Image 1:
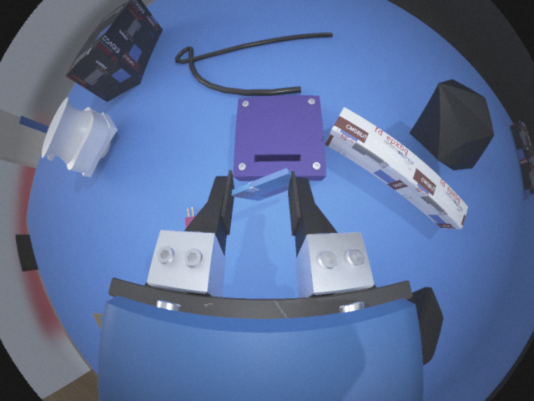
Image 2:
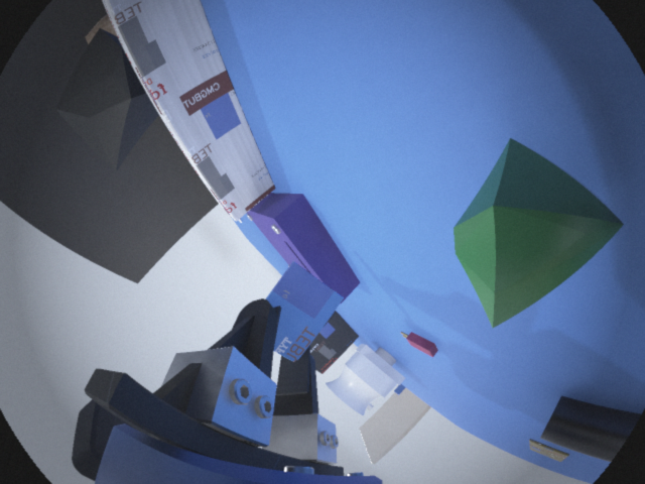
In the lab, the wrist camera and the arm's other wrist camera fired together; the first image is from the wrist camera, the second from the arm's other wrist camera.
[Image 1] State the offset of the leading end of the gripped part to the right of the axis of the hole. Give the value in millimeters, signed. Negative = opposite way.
1
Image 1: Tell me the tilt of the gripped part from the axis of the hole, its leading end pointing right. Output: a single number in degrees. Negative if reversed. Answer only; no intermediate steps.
11
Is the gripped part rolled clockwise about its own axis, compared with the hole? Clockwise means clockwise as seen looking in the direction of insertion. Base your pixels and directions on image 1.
No
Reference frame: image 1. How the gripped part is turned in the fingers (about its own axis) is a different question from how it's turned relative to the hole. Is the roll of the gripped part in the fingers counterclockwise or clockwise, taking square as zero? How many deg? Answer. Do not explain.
Counterclockwise, 18°
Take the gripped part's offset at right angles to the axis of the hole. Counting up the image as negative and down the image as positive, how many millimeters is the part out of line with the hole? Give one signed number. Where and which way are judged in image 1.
+19 mm
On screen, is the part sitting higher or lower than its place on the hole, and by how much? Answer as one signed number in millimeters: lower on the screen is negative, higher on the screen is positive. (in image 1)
-19 mm
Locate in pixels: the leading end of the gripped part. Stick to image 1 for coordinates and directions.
[278, 191]
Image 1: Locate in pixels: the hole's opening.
[277, 157]
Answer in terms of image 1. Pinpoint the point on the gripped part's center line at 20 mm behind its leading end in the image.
[267, 186]
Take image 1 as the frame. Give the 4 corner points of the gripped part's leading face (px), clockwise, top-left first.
[257, 197], [299, 182], [300, 185], [258, 201]
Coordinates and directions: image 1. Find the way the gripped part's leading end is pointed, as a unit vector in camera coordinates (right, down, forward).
[0.31, 0.06, 0.95]
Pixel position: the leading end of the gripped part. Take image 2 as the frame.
[319, 280]
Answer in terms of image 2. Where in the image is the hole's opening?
[301, 262]
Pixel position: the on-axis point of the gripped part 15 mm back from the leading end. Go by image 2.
[295, 312]
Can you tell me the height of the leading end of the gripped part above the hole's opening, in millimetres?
2 mm
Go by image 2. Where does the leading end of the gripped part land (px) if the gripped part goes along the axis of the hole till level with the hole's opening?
[323, 275]
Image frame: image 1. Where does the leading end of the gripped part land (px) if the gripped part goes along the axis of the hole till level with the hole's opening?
[278, 192]
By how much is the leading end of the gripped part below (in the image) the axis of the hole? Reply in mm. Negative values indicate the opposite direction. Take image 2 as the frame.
10
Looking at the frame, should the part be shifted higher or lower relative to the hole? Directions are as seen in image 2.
Higher
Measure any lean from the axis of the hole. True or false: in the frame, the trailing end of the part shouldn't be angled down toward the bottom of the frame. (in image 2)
True
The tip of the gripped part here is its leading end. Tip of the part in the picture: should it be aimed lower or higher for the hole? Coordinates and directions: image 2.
lower
